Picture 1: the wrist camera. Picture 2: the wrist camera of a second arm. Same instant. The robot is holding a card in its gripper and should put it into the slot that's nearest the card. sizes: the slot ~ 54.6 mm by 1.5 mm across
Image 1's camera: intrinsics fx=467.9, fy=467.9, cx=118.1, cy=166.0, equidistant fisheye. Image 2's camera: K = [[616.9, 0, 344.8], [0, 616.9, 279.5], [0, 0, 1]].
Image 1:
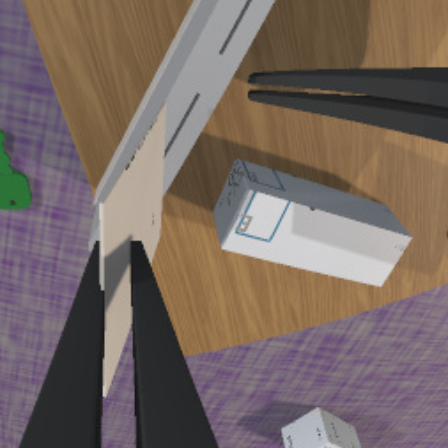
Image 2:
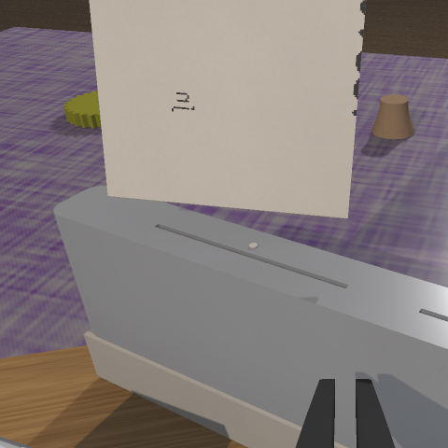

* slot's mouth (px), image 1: (165, 152)
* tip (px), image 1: (162, 172)
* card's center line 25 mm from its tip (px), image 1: (151, 199)
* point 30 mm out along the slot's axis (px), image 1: (168, 188)
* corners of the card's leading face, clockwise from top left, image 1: (163, 105), (166, 105), (160, 232), (158, 231)
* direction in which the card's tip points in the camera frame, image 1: [0.23, -0.35, 0.91]
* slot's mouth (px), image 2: (244, 253)
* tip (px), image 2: (227, 207)
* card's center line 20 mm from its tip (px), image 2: (227, 117)
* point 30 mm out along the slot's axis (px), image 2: (229, 130)
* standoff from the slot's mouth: 11.3 mm
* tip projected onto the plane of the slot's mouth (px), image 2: (233, 249)
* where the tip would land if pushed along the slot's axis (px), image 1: (161, 159)
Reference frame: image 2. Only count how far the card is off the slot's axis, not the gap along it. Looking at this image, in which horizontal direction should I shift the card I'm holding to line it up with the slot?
To the right.
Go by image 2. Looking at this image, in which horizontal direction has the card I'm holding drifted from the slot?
To the left.
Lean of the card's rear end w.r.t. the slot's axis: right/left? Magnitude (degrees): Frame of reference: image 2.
right, 7 degrees
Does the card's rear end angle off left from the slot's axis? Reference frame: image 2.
no
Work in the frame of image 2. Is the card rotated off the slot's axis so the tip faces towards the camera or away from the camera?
towards
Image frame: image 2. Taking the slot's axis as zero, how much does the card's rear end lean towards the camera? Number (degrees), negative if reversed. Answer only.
-8
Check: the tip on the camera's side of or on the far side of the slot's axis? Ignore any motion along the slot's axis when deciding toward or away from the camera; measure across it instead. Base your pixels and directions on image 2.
far side
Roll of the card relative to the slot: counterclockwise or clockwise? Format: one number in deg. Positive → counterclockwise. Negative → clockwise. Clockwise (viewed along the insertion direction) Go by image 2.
25
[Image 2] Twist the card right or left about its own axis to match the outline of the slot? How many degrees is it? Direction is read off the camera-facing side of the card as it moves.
left, 25 degrees
